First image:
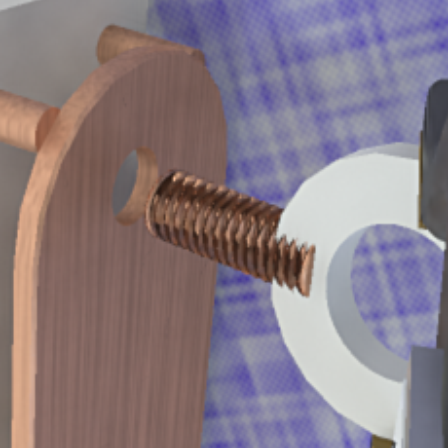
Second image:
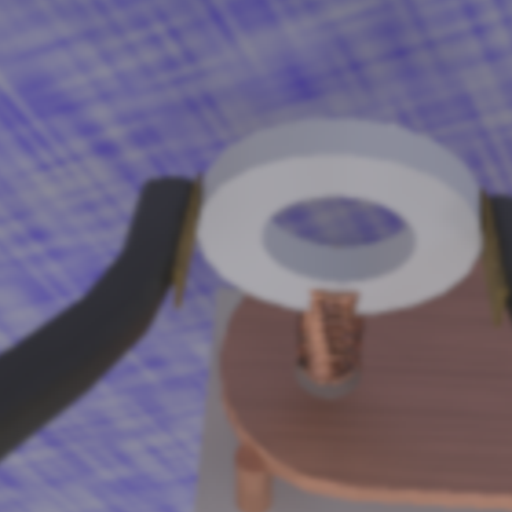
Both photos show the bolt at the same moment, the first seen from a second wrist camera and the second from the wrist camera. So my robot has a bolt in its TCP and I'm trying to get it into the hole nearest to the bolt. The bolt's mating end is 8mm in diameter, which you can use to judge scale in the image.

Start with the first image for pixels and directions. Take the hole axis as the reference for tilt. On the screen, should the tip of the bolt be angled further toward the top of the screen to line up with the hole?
No
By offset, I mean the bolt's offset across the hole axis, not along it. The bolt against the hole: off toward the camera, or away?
toward the camera
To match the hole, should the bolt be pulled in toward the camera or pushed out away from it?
Pushed out
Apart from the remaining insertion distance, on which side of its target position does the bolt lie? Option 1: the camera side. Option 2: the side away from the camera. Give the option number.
1
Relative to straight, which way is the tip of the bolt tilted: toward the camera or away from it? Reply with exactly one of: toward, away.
away
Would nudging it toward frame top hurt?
No
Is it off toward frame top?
No
